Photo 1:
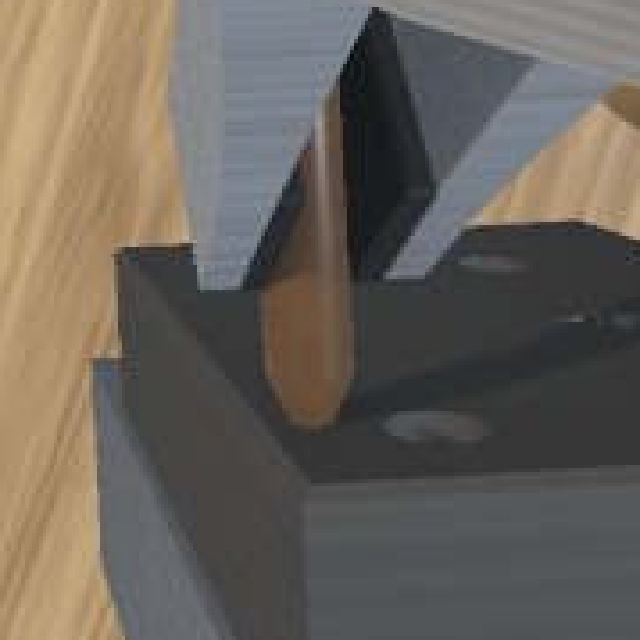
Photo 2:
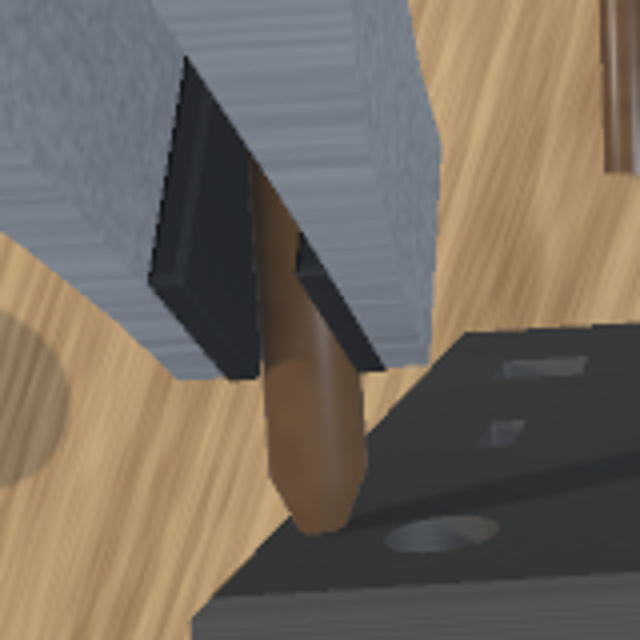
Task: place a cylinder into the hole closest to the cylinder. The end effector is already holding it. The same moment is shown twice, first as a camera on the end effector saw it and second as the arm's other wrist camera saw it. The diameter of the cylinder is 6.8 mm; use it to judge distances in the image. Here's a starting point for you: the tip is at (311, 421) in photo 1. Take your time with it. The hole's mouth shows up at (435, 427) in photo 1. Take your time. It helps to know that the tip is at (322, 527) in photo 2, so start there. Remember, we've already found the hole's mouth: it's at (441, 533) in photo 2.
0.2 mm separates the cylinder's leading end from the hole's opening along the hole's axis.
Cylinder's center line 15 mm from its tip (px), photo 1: (301, 233)
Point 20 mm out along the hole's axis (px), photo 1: (426, 170)
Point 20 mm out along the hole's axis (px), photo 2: (420, 247)
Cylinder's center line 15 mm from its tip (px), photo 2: (308, 316)
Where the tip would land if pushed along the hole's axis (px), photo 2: (322, 530)
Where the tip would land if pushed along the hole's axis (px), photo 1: (311, 424)
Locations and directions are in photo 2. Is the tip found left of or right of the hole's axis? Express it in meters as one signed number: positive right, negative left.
-0.008
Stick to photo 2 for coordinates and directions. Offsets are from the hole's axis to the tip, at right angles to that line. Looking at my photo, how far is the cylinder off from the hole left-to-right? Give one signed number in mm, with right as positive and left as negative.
-8 mm
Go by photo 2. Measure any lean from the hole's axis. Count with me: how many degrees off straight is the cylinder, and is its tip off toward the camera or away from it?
2.4 degrees, toward the camera.
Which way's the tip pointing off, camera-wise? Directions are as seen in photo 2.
Toward the camera.
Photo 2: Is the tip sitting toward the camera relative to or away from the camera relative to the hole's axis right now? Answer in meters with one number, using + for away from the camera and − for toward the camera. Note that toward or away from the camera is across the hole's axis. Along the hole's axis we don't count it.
+0.005
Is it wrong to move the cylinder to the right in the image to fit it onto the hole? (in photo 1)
No
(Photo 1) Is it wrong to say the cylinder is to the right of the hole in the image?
Yes
